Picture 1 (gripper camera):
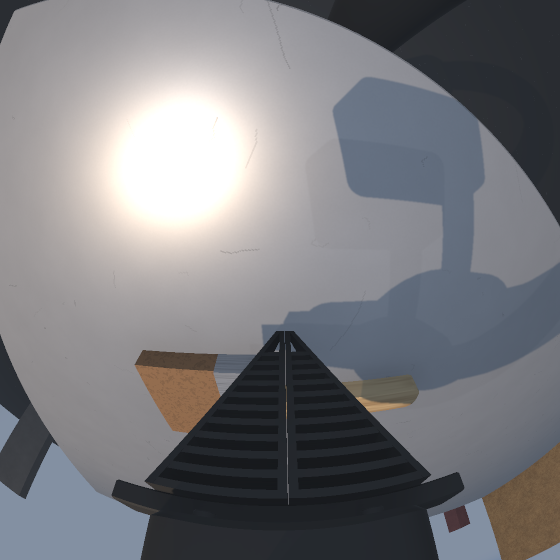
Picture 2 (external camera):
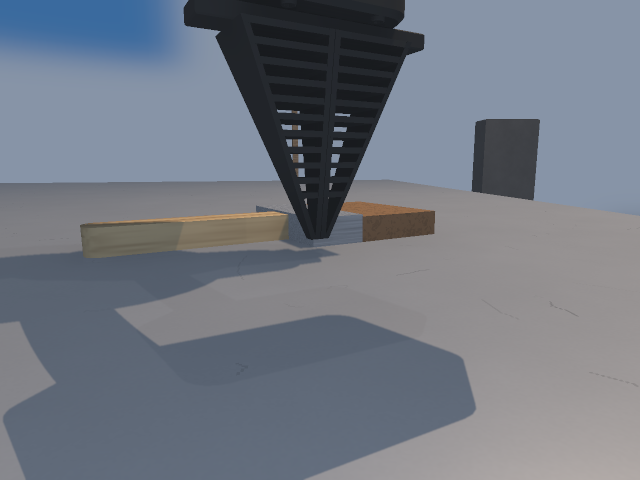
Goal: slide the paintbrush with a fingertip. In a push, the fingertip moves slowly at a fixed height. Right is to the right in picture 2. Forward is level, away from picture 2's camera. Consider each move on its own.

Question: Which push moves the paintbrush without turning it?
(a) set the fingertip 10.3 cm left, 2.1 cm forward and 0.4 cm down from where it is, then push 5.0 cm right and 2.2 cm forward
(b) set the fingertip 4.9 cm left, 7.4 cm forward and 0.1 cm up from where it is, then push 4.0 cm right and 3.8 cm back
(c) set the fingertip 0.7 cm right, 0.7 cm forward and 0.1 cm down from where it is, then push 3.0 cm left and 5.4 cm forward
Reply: (a)

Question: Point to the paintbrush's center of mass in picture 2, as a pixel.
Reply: (300, 222)
